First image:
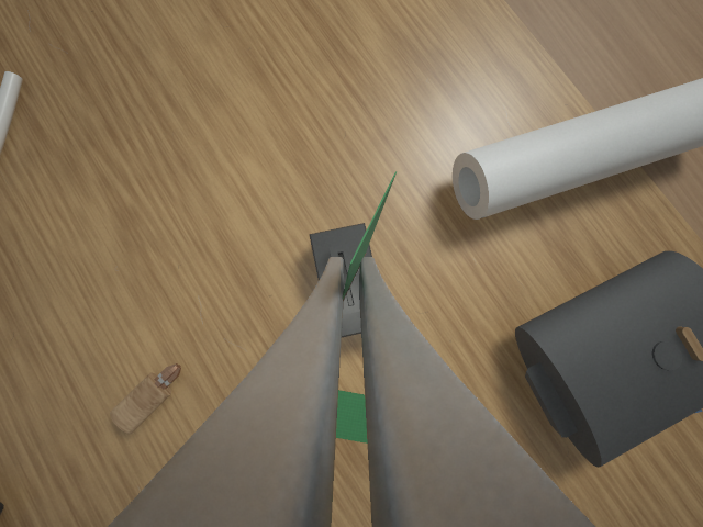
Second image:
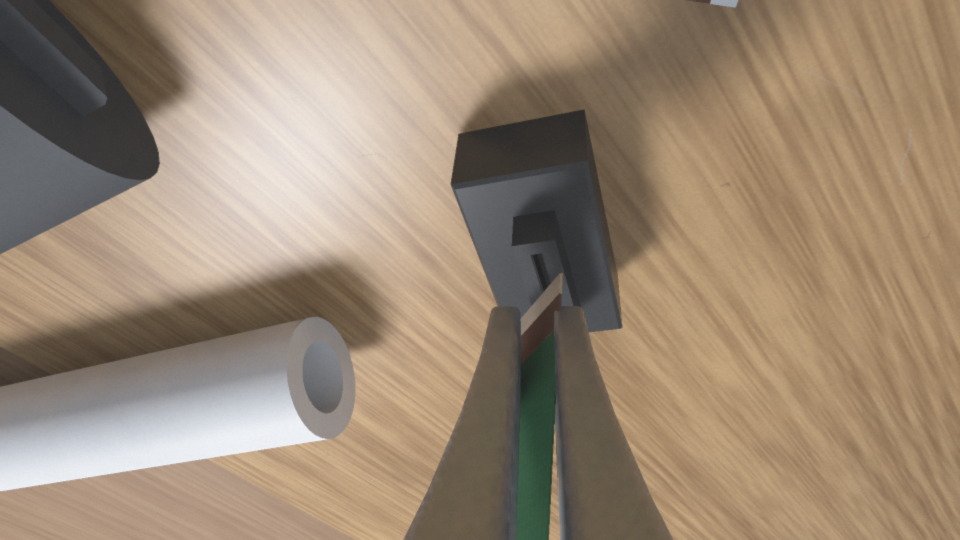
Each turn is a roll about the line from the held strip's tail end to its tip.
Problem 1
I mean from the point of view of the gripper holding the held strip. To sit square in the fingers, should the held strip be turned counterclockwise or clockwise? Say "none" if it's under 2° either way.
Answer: Counterclockwise

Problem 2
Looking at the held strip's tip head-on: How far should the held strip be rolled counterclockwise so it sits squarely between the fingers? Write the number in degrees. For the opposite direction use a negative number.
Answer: -25

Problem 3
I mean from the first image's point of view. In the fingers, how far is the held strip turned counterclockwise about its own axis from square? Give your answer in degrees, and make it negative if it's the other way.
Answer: -25
